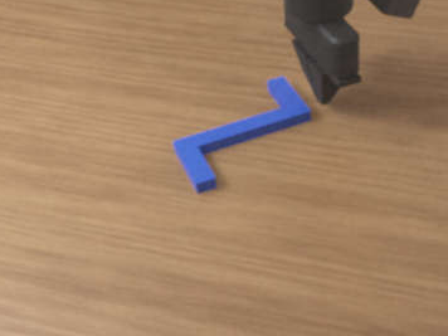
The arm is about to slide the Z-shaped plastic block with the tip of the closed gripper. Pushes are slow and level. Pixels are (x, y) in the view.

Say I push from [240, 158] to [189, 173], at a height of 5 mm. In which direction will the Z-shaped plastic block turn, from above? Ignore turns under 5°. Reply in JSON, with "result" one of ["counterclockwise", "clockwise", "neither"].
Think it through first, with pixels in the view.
In the view, it goes mostly left.
The center of mass is at [243, 130].
The push's line passes below the center of mass.
Pushing left, below the center of mass, turns it clockwise.
Answer: {"result": "clockwise"}
